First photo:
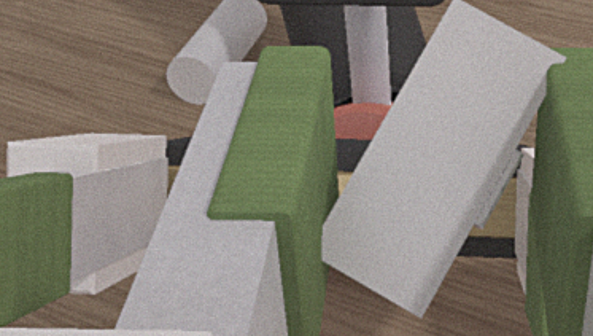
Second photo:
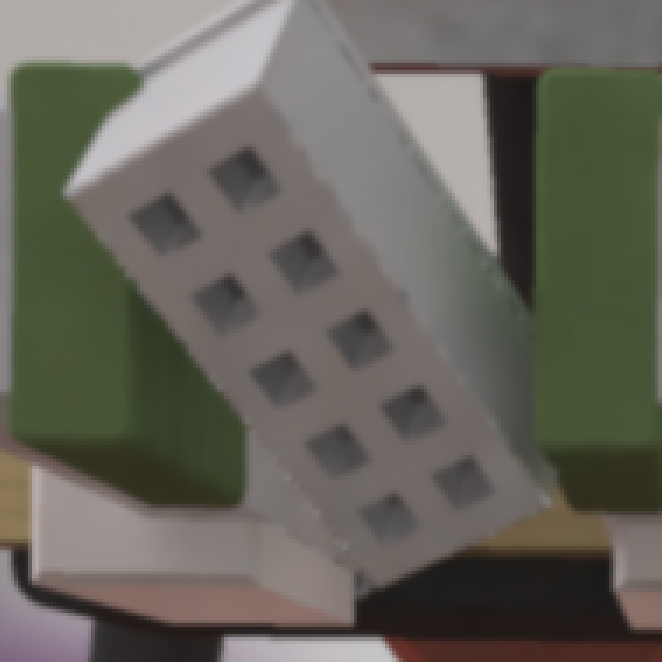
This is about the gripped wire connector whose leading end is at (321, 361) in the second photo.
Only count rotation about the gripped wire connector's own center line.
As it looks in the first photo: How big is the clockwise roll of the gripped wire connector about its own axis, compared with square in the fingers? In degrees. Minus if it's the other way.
29

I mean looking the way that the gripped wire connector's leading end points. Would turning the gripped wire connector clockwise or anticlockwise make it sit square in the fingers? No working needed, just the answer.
anticlockwise
